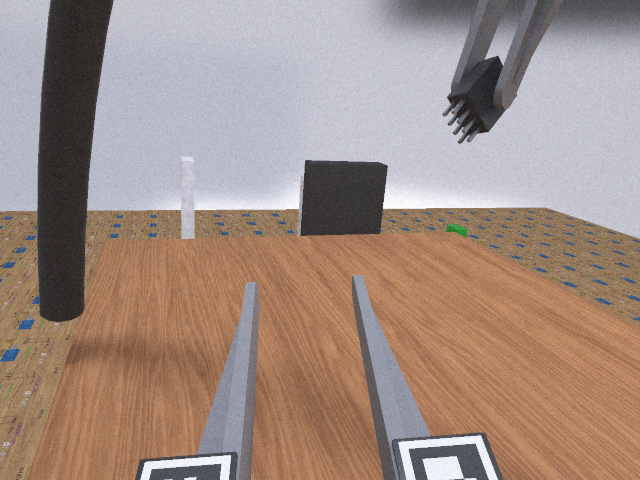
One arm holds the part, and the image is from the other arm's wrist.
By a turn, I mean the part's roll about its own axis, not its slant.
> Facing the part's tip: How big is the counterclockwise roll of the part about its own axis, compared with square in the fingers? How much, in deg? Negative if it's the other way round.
24
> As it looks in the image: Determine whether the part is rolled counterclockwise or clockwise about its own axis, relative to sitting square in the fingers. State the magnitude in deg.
24° counterclockwise
